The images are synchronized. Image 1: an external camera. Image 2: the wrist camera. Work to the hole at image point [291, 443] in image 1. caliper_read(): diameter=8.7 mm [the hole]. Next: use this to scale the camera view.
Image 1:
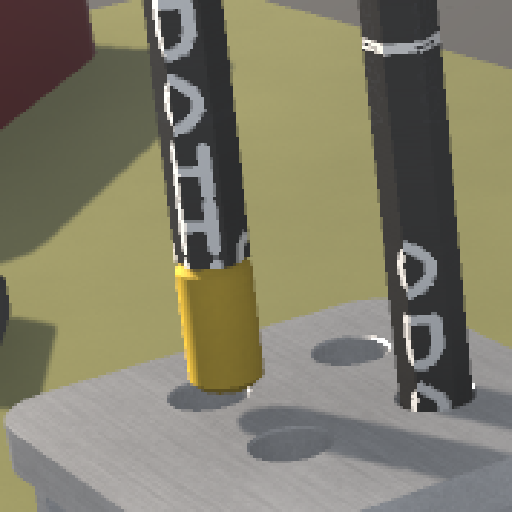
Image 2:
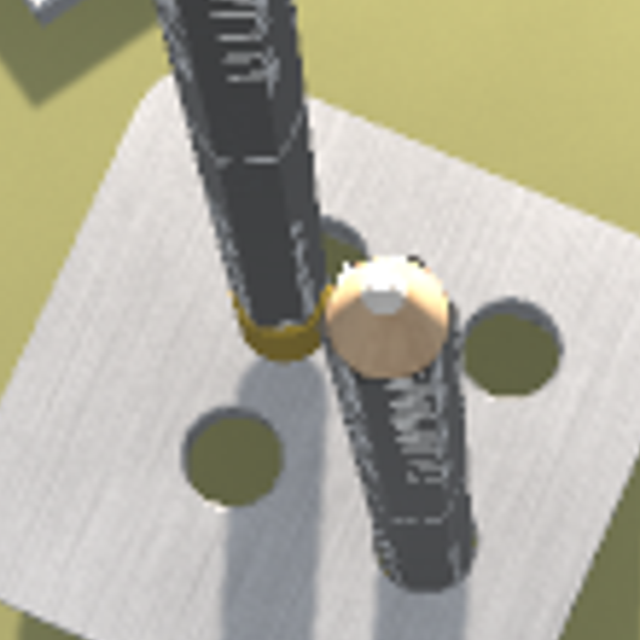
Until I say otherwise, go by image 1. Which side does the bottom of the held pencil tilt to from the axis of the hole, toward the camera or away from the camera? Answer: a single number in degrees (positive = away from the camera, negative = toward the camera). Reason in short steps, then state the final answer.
Bottom at [227, 383]
30 mm back along its center line: [196, 120]
If it were straight, that would be at [192, 122]
The difference has a component of 1.6 px away from the camera
At about 2.69 px/mm, that's 1.6 / 2.69 = 0.6 mm
Its rear end leans asin(0.6 / 30) = 1° that way, so its bottom points toward the camera
So: -1

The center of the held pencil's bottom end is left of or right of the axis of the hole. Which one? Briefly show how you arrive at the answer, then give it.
Bottom at [227, 383], hole at [291, 443]
Gap along the axis ≈ 3.2 mm
Pushed straight in, it lands at [231, 410]
Its miss has a component of 55.2 px left
Scale that way ≈ 9.46 px/mm
Offset = 55.2 / 9.46 = 5.8 mm
So: Left

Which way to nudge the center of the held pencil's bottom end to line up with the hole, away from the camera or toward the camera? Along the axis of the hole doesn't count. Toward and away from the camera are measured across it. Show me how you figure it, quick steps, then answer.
Bottom at [227, 383], hole at [291, 443]
Gap along the axis ≈ 3.2 mm
Pushed straight in, it lands at [231, 410]
Its miss has a component of 40.2 px away from the camera
Scale that way ≈ 3.65 px/mm
Offset = 40.2 / 3.65 = 11.0 mm
So: Toward
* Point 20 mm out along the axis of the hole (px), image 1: [269, 268]
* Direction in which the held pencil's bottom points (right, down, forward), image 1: [0.02, 0.93, 0.38]
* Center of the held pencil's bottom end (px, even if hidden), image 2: [285, 318]
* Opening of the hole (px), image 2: [232, 456]
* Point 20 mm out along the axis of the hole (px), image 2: [213, 420]
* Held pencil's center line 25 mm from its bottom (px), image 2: [274, 259]
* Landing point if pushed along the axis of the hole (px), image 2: [287, 325]

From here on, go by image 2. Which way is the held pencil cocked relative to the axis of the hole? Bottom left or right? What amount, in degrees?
1° left

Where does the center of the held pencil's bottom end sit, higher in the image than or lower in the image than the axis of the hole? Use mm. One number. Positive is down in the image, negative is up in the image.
-11.5
